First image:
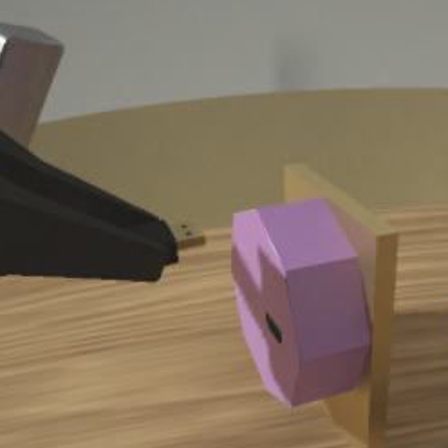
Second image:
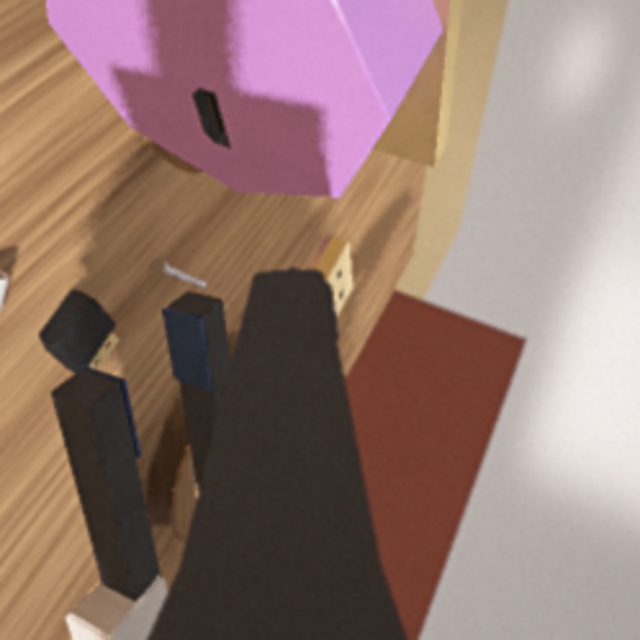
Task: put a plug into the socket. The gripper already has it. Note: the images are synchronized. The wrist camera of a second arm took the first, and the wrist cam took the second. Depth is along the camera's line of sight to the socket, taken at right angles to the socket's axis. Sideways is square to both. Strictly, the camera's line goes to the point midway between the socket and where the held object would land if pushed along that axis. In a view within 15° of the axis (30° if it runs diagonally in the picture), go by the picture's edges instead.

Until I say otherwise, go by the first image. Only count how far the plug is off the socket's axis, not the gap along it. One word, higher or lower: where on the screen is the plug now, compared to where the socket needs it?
higher

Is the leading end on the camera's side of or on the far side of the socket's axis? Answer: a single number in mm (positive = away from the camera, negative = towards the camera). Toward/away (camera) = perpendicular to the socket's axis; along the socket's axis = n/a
-17.0

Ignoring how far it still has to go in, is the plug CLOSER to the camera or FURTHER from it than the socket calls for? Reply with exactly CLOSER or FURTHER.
CLOSER
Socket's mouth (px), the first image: [273, 328]
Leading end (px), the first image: [200, 234]
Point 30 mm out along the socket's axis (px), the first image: [187, 350]
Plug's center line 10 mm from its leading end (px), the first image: [168, 241]
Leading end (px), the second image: [338, 259]
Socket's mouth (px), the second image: [210, 117]
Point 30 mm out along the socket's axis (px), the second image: [124, 230]
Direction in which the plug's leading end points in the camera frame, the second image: [0.45, -0.76, 0.46]
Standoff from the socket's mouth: 21.0 mm
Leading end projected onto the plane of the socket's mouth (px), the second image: [389, 168]
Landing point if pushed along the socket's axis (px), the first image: [266, 221]

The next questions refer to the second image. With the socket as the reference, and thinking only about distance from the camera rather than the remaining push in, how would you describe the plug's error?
Closer to the camera than the target

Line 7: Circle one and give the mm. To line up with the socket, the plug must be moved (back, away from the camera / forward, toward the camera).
Back, away from the camera, 19.1 mm
